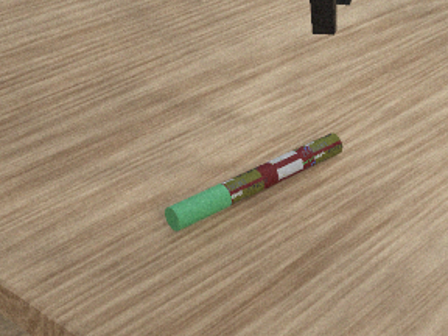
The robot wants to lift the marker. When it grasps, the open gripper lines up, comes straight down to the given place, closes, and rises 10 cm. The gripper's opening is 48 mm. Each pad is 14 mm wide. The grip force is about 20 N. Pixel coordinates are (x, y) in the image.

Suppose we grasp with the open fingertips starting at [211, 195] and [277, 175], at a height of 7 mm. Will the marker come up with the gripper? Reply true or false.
false
